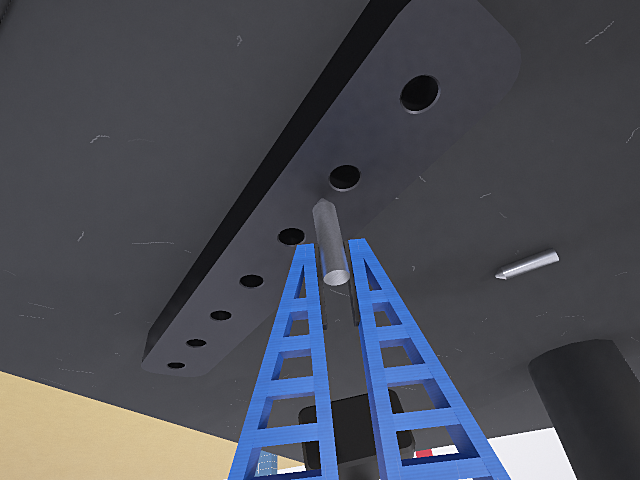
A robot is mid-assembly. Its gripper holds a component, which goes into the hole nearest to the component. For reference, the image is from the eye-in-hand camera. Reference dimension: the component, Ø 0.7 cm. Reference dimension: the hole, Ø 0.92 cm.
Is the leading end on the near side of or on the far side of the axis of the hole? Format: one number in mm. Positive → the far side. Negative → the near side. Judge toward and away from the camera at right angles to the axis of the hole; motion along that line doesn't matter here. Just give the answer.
6
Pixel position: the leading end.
(322, 200)
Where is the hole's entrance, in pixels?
(345, 178)
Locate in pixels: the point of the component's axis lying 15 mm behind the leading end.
(329, 236)
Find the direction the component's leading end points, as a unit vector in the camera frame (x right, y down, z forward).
[-0.13, -0.76, 0.64]
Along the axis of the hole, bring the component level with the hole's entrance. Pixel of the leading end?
(321, 197)
